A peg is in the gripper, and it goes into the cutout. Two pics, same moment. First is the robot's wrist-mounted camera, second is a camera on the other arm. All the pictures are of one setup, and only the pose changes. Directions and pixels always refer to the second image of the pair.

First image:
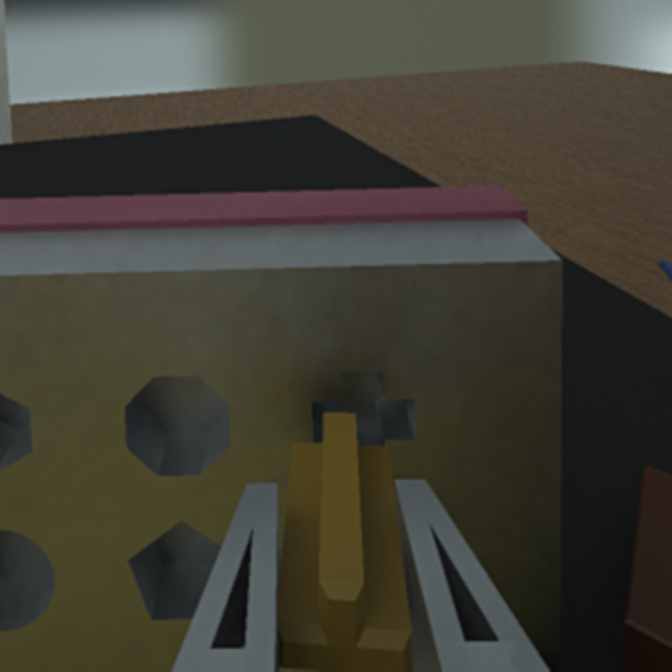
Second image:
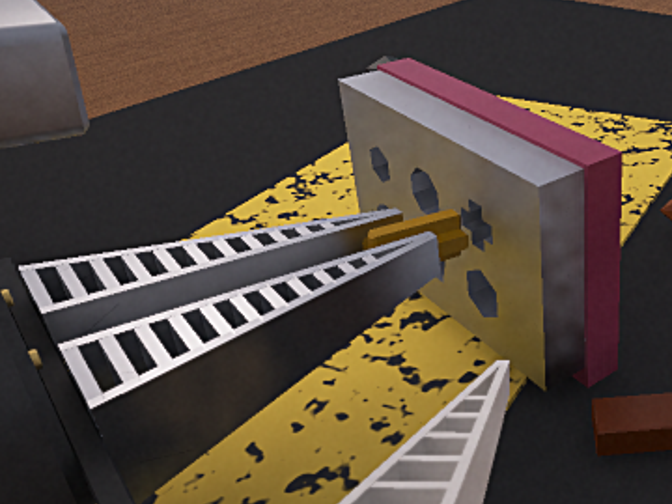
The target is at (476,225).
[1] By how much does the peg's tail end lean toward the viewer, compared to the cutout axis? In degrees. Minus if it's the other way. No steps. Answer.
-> -2
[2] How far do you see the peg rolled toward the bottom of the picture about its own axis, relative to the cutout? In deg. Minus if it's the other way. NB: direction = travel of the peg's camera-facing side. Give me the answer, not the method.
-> 0
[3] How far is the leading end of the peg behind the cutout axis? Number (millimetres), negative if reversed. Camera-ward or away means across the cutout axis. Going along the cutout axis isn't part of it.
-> +5.5

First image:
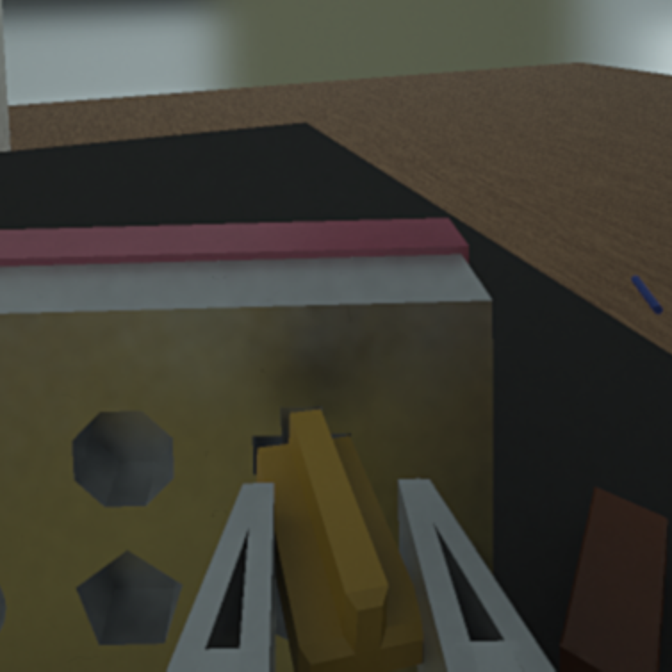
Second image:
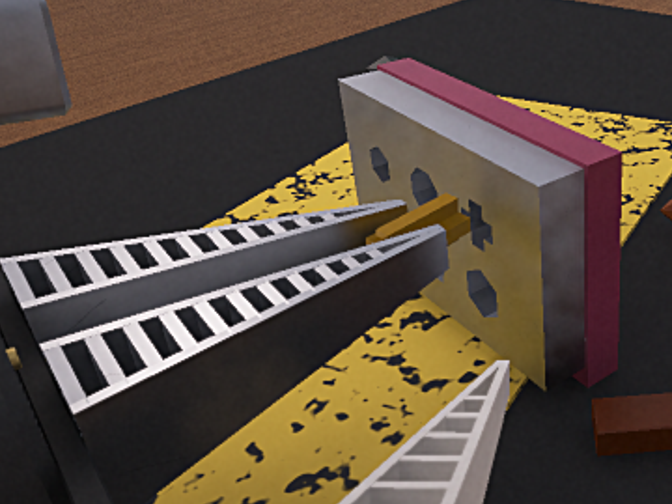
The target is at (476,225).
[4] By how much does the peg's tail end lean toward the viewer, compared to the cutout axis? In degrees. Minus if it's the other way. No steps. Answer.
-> +10
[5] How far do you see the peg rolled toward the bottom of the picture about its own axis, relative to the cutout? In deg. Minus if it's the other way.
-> +4
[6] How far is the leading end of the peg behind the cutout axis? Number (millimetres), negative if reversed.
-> -4.1

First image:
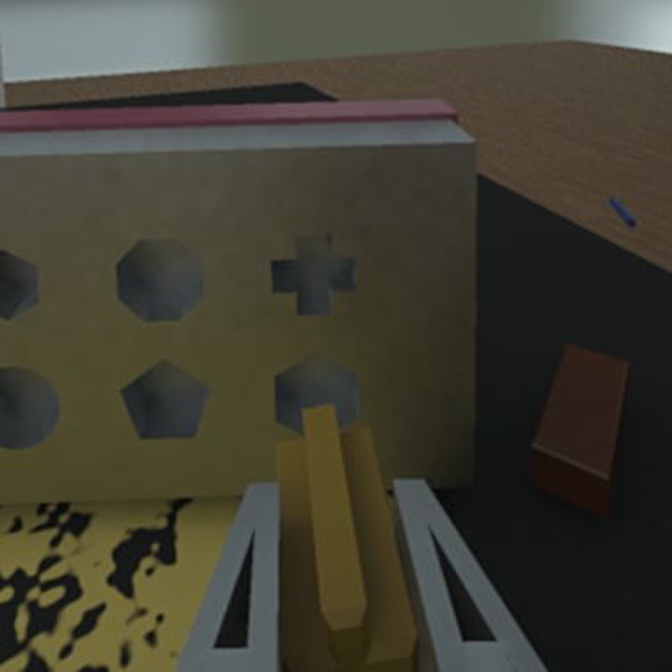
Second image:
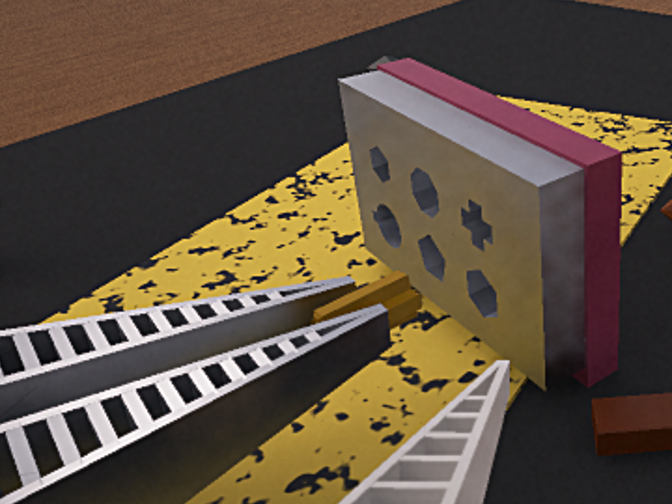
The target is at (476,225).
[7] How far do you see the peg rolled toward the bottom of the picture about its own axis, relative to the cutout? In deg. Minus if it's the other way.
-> -7
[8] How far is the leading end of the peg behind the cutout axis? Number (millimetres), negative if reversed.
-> +9.4

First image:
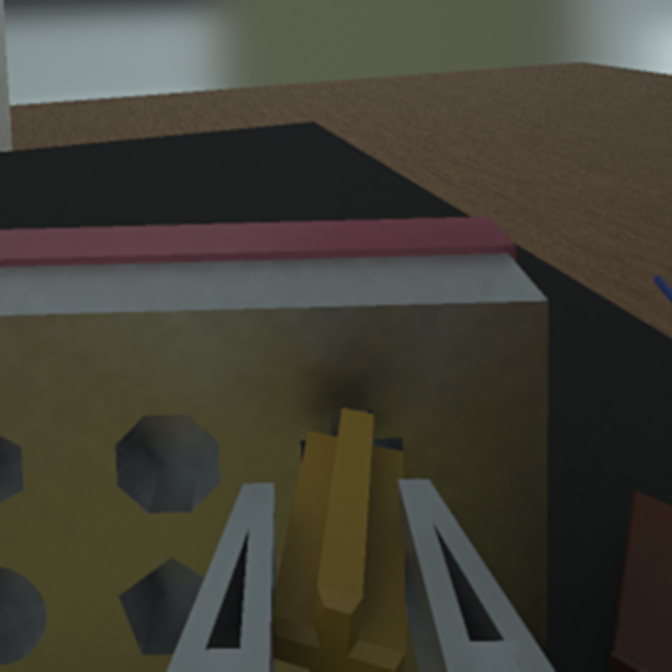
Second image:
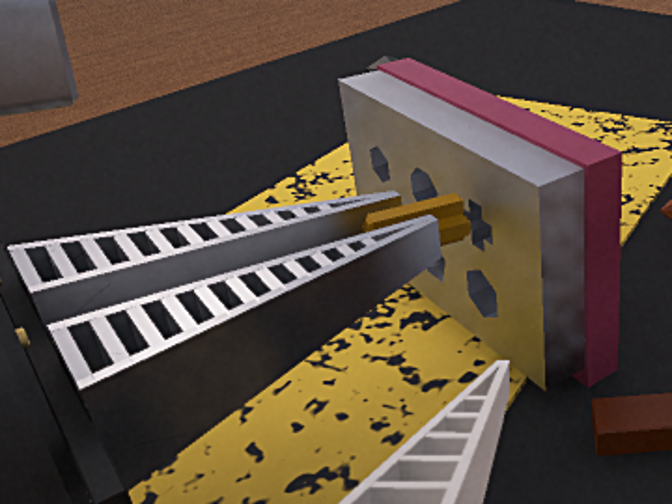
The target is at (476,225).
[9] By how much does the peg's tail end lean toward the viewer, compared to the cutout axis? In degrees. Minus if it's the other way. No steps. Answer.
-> -10
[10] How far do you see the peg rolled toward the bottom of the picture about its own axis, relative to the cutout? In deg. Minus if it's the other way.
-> +5
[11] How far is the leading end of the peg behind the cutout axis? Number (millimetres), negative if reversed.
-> -3.4

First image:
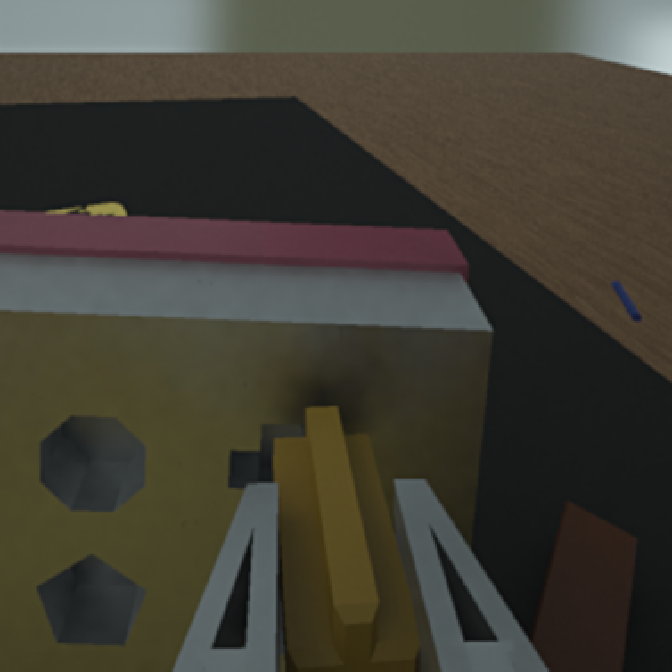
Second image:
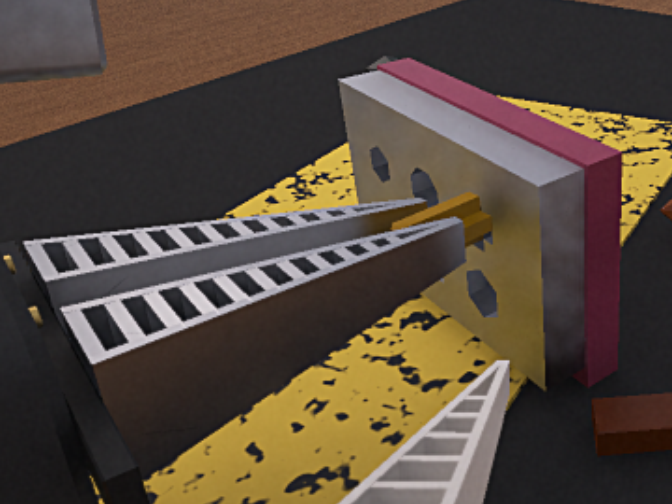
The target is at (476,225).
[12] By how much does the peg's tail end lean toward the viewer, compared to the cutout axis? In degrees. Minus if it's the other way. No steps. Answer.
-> +3
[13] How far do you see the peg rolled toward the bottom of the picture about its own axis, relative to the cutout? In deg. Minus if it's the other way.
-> -2
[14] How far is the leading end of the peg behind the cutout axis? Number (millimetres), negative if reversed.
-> -10.3
